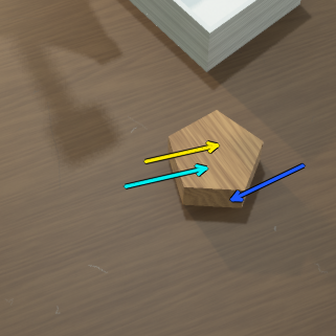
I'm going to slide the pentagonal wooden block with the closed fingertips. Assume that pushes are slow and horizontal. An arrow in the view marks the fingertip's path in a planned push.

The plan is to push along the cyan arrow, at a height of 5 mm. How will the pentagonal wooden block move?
It slides along with almost no turn.
